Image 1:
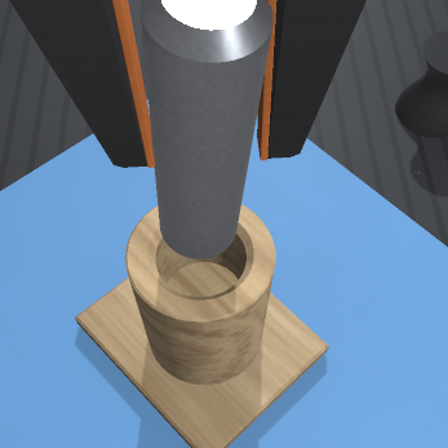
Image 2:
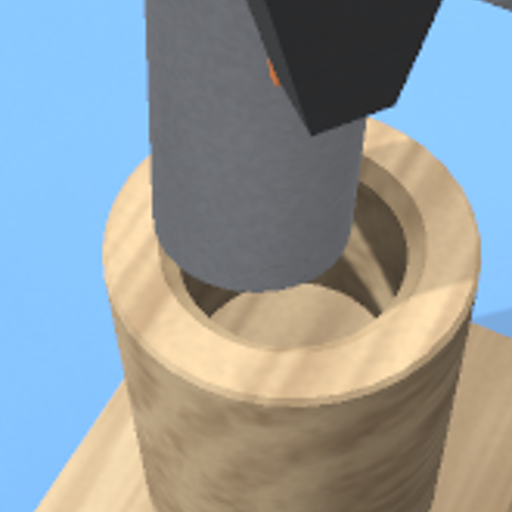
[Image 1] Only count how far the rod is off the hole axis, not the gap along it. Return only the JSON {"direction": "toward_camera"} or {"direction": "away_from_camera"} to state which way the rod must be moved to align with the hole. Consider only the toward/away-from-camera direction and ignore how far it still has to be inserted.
{"direction": "toward_camera"}

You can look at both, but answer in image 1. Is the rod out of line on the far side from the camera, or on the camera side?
On the far side from the camera, 3 mm.

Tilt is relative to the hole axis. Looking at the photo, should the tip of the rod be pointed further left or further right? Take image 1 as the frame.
It should be pointed further right.

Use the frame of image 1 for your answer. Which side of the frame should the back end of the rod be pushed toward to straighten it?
Left

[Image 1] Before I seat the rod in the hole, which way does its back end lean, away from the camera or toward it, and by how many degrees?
Toward the camera, by 5.0 degrees.

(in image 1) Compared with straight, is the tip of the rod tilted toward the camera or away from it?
The tip is tilted 5.0° away from the camera.
